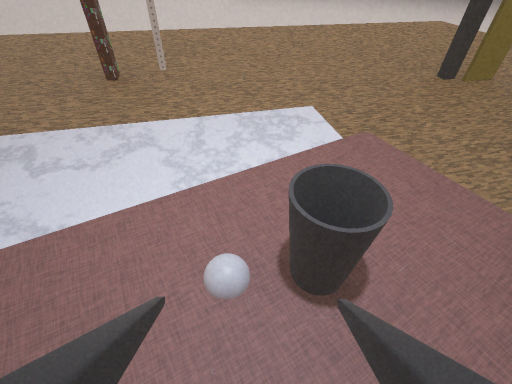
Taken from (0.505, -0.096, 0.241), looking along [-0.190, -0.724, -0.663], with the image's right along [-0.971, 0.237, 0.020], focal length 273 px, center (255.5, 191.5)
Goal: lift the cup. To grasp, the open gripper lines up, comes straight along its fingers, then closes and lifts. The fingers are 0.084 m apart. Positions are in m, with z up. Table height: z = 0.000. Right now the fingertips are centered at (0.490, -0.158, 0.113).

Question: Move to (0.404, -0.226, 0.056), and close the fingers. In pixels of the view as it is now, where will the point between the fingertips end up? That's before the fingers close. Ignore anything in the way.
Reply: (329, 238)

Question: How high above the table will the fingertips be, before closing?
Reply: 0.056 m

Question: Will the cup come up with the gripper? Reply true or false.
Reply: true

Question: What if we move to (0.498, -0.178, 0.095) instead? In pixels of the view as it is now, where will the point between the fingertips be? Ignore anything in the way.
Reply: (228, 287)

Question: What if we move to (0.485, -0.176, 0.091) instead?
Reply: (252, 290)
